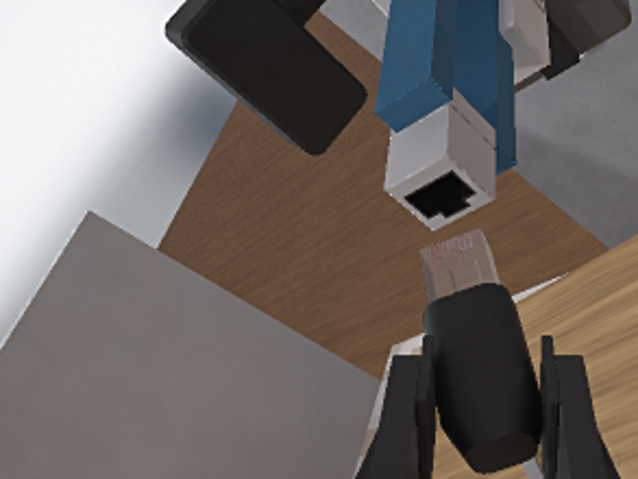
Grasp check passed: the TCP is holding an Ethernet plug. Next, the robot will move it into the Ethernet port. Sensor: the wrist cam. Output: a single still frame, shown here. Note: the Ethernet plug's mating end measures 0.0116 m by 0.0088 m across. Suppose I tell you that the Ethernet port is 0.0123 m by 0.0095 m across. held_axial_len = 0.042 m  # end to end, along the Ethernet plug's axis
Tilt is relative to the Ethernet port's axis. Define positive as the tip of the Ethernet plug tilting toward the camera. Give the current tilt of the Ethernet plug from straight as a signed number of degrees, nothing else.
-5
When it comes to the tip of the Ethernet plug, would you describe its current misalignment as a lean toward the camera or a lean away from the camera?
Away
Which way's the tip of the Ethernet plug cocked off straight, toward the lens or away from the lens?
Away
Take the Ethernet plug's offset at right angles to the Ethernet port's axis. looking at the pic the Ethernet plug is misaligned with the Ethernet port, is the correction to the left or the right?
to the left
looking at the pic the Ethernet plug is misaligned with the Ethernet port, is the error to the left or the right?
to the right
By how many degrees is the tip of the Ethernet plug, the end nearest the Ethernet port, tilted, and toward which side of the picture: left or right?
10° to the left
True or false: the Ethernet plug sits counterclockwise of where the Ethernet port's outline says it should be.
False.
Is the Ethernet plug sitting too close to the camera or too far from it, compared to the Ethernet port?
Too close
